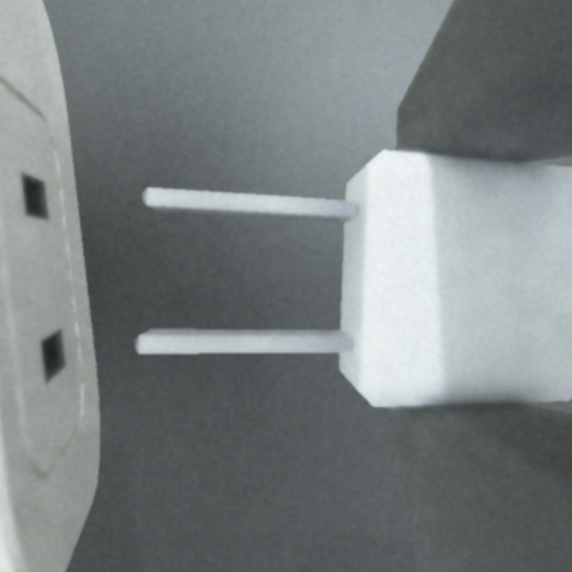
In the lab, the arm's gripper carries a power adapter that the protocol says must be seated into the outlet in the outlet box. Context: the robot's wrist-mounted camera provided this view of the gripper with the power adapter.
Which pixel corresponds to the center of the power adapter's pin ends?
(144, 269)
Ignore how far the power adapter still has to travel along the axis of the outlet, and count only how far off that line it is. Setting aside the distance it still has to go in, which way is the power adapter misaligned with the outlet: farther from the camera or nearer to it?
Farther
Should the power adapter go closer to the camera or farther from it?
Closer
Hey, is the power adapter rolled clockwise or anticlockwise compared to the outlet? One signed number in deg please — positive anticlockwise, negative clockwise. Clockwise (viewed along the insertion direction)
-2.4
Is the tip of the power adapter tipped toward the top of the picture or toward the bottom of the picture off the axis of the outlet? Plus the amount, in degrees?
Up, 8.4°
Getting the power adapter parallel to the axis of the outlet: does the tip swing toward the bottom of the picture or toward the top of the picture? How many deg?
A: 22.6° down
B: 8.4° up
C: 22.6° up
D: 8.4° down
D
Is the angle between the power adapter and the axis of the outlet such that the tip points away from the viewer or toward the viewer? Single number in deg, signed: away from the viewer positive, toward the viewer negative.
+4.6
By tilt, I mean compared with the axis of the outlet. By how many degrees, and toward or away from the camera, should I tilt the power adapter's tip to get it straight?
4.6 degrees, toward the camera.
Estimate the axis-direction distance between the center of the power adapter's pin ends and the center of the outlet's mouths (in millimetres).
7.0 mm
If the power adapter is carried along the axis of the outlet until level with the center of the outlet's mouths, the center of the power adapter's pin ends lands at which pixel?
(55, 279)
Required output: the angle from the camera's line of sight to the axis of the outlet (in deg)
79.2°
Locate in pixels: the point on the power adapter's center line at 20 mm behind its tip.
(363, 276)
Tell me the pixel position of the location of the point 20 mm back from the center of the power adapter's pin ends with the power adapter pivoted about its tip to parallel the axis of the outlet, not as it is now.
(359, 247)
